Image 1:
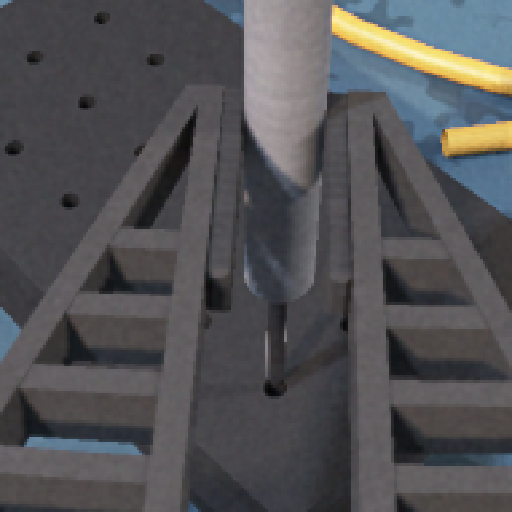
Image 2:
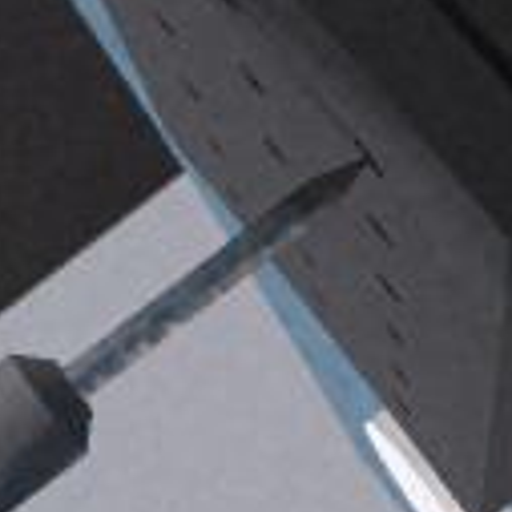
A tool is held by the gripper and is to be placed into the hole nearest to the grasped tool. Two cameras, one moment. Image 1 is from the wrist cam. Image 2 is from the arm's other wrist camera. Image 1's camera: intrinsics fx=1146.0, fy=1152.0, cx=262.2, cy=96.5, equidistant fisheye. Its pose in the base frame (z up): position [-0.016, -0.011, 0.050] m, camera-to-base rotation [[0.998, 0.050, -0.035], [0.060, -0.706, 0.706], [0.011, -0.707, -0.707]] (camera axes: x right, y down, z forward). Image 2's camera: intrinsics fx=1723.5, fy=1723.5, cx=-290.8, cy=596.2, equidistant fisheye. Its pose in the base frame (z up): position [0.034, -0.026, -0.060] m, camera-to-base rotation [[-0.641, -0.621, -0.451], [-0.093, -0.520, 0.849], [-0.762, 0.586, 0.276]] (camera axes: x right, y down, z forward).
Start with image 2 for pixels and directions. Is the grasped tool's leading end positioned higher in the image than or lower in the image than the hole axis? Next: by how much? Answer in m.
0.000 m
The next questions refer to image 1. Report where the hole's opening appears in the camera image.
(274, 387)
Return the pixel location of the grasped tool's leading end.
(274, 387)
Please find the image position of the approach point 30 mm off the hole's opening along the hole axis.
(280, 246)
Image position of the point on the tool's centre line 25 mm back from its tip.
(279, 273)
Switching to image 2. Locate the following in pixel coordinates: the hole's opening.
(368, 158)
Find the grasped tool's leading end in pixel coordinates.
(367, 159)
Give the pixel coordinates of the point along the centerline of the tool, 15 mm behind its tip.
(175, 307)
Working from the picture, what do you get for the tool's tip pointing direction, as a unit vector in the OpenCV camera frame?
[0.76, -0.59, -0.28]
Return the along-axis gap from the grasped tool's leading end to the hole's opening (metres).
0.000 m
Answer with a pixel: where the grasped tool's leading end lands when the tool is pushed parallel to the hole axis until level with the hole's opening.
(369, 158)
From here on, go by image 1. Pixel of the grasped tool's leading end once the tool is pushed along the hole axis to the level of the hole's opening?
(274, 388)
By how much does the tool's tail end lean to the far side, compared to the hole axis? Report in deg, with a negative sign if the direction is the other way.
0
